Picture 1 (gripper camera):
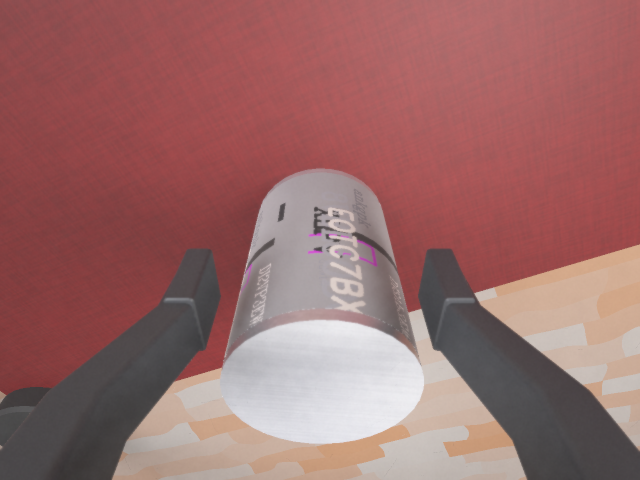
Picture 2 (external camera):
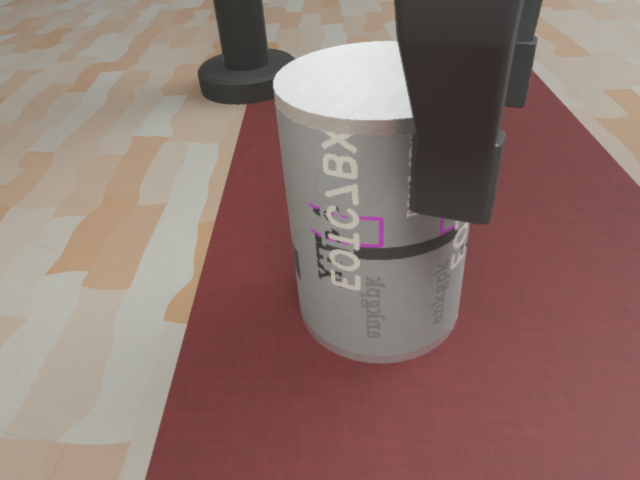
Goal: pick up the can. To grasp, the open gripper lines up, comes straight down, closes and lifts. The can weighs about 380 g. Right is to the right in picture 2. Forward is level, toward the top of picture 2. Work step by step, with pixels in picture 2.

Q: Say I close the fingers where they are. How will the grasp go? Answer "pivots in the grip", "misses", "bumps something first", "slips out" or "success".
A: Open fingertips: [453, 202] and [493, 105]
Their height above the table: 8.7 cm
Way in: clear.
The fingers overlap it by 2.3 cm from their tips.
They meet a corner or a slope.
That's too steep for friction to hold.
Answer: slips out
